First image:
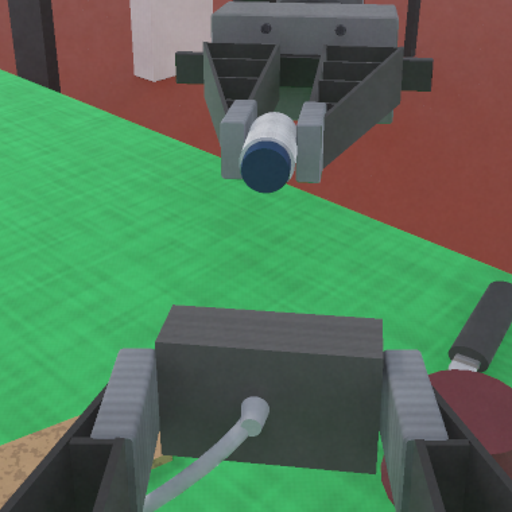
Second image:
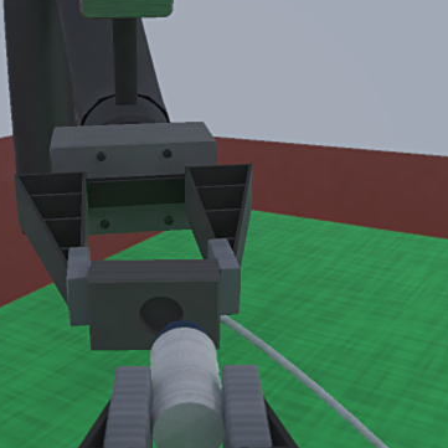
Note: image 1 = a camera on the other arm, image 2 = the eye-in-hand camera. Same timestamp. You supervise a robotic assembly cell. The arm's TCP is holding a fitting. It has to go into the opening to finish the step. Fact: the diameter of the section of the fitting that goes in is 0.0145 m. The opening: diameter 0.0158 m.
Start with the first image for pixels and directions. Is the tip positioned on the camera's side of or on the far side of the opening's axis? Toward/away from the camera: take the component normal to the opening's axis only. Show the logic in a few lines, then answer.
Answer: The first image: tip at (265, 171), opening at (265, 363)
The second image: tip at (182, 343), opening at (161, 316)
Let g be the gap along the axis, d the offset away from the first image's camera, and s the offset to the right in the first image
s ≈ -13.6 mm
In the first image it looks 52.4 mm out along the axis: 0.58 g - 0.82 d - 0.05 s = 52.4
In the second image it looks 6.7 mm out along the axis: 0.49 g + 0.82 d + 0.28 s = 6.7
Solving: g = 58.2 mm, d = -21.9 mm
Answer: camera's side
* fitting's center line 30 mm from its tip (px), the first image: (273, 139)
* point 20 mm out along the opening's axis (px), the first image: (275, 317)
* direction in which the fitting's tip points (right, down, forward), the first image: [-0.09, 0.35, -0.93]
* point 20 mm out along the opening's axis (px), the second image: (159, 347)
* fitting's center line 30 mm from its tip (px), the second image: (187, 417)
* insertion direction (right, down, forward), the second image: [0.00, -0.34, 0.94]
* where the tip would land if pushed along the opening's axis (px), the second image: (182, 250)
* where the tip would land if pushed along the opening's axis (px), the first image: (230, 263)
